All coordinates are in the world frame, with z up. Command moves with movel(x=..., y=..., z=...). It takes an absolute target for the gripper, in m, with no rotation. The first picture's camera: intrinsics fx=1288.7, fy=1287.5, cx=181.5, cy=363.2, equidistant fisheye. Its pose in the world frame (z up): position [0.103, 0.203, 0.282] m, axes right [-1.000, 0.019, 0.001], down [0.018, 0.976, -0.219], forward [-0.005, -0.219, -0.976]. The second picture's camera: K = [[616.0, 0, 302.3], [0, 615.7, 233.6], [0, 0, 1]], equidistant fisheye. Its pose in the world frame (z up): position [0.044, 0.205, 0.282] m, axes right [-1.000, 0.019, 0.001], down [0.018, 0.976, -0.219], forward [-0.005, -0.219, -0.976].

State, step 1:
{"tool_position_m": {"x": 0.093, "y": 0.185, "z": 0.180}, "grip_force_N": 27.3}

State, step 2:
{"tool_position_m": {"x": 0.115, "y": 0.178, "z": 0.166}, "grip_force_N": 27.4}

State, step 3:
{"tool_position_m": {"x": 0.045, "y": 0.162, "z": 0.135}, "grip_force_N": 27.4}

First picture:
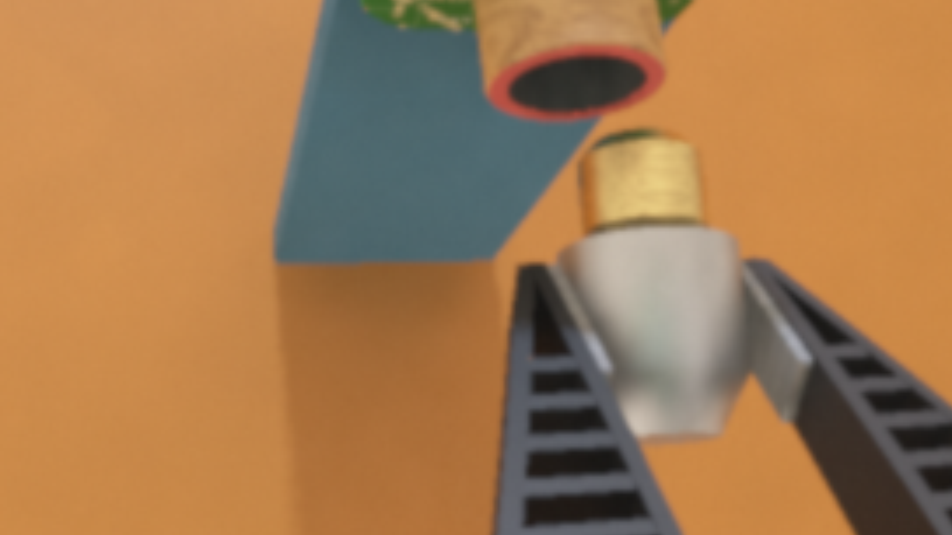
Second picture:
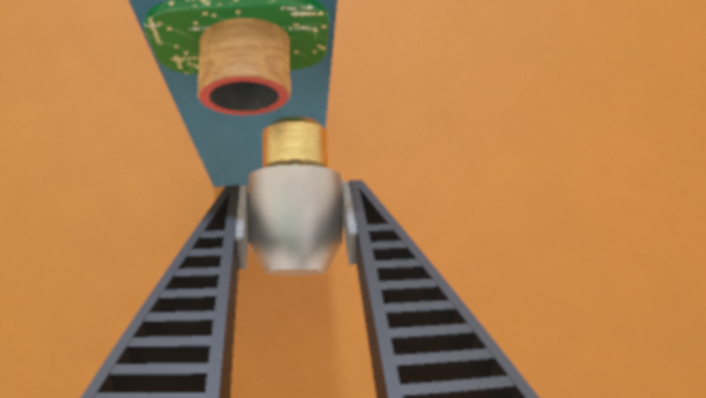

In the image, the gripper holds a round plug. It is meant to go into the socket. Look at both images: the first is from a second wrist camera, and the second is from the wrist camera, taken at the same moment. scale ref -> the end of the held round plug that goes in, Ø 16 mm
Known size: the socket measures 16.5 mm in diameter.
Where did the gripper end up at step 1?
{"x": 0.093, "y": 0.185, "z": 0.180}
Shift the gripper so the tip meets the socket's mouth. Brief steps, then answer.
Now at {"x": 0.045, "y": 0.162, "z": 0.135}
Move by {"x": 0.012, "y": -0.002, "z": 0.013}
x: 0.045 + 0.012 = 0.057
y: 0.162 - 0.002 = 0.160
z: 0.135 + 0.013 = 0.148
Final answer: movel(x=0.057, y=0.160, z=0.148)
